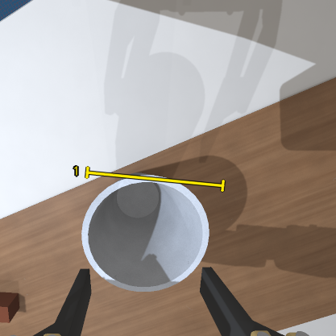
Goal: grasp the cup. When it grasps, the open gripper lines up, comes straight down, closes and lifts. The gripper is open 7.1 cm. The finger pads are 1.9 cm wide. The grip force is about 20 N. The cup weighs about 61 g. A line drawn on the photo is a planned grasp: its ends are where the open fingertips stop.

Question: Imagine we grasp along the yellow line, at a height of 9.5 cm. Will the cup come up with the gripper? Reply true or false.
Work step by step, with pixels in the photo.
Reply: Open fingertips: (87, 172) and (222, 185)
Way in: clear.
The fingers overlap it by 0.3 cm from their tips.
They meet a corner or a slope.
That's too steep for friction to hold.
Answer: false
